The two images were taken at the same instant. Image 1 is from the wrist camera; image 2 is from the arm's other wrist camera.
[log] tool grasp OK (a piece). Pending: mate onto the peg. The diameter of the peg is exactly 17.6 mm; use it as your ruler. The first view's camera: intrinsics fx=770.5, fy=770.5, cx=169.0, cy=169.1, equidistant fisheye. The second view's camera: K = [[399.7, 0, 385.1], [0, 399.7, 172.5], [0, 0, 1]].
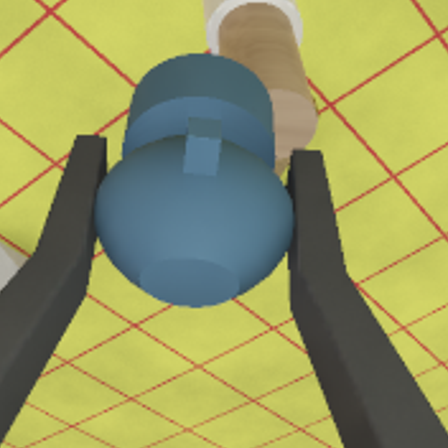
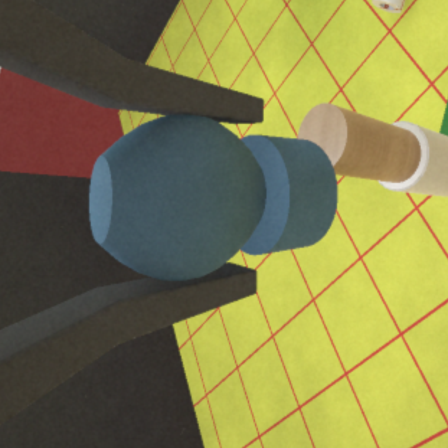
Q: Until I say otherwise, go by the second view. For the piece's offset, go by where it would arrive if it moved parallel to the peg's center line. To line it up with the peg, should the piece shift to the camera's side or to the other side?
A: the camera's side
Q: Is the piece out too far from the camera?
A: Yes
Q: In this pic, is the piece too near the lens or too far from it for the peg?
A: Too far
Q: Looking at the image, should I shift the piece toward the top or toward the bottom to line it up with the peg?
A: Shift it toward the top of the image.
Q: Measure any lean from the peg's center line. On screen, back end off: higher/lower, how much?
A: Lower, 5°
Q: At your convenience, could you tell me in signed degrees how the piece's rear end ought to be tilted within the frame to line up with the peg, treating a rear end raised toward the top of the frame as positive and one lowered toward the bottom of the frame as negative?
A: +5°
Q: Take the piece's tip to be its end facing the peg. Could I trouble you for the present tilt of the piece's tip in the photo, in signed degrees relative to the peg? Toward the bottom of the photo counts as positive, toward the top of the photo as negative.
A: -5°
